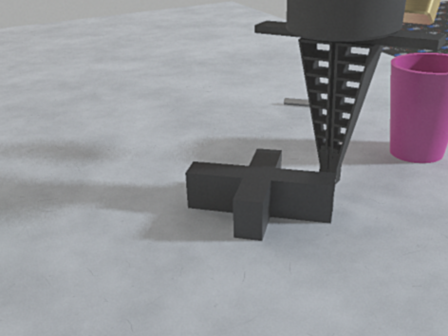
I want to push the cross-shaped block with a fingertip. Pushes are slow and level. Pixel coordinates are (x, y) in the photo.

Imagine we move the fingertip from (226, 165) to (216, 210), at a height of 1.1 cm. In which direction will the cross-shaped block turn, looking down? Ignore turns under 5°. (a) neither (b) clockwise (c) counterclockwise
c
